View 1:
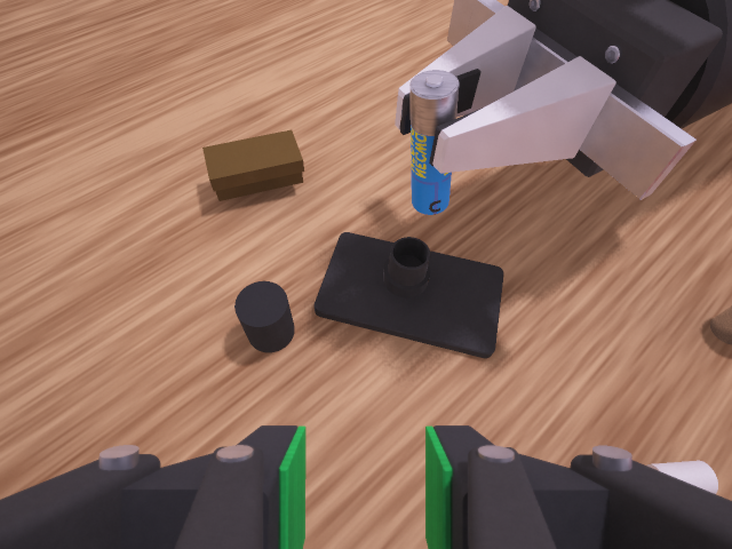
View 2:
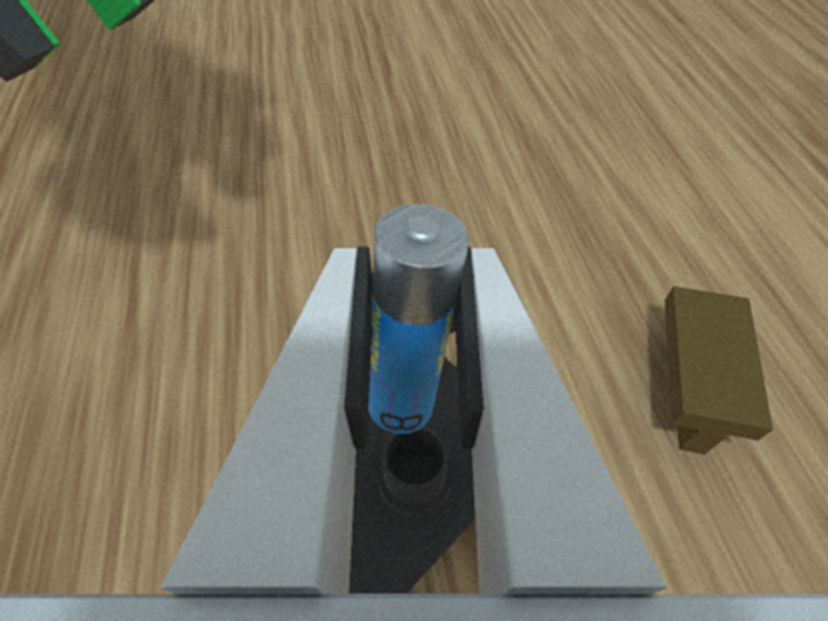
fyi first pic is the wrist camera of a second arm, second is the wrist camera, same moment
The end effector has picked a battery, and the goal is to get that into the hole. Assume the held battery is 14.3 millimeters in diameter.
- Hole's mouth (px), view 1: (410, 252)
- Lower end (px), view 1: (430, 201)
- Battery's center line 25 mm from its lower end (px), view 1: (432, 150)
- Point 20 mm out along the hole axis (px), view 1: (415, 225)
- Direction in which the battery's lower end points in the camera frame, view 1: [0.10, 0.55, 0.83]
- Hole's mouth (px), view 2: (415, 455)
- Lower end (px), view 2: (400, 405)
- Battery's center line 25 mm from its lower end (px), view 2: (409, 335)
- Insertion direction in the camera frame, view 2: [0.00, 0.58, 0.81]
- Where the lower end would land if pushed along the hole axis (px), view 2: (403, 462)
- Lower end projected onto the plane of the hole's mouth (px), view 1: (418, 255)
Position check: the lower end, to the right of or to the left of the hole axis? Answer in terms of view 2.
Left
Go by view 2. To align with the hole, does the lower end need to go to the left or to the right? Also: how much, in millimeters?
3.3 mm right
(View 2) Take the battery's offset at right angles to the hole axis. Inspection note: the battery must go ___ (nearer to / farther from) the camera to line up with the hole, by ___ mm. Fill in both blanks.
Farther from, 1.9 mm
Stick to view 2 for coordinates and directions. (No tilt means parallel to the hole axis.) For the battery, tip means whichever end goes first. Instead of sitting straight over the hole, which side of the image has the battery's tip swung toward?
Left
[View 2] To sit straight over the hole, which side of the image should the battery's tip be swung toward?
Right
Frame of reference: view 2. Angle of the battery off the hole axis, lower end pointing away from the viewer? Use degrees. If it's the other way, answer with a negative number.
-5
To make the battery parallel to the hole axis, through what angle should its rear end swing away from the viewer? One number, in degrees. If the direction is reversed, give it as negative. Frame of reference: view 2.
-5
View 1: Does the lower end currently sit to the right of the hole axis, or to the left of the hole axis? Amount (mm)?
3.7 mm right
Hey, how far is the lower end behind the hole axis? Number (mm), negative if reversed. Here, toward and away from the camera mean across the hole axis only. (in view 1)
-0.9
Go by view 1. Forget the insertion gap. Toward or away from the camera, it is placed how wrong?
Too much toward the camera
